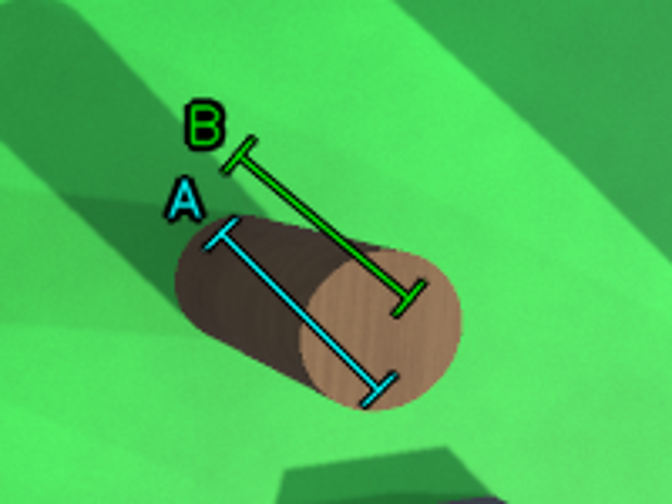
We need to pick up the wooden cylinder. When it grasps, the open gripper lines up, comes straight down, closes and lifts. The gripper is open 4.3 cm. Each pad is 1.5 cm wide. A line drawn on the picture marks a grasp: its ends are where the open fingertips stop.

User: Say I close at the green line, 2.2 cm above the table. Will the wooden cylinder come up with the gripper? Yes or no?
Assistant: Yes
